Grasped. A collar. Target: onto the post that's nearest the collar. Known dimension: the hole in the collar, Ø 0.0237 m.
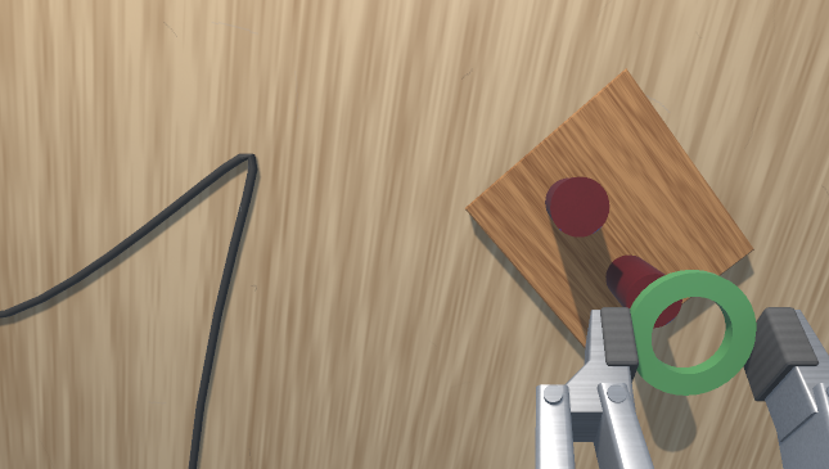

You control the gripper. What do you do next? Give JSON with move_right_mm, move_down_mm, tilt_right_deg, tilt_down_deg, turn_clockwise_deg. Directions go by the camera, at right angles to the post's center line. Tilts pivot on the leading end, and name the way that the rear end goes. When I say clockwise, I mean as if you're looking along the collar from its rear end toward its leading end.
{"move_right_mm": 0.7, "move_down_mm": 0.7, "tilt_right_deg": 0, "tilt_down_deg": 0, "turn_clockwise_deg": 0}

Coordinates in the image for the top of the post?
(654, 301)

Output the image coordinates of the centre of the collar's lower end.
(686, 330)

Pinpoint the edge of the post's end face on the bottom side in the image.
(652, 328)

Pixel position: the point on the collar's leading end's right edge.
(747, 330)

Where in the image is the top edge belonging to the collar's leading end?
(691, 269)

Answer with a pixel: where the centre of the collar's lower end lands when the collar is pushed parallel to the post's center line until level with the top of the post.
(652, 299)
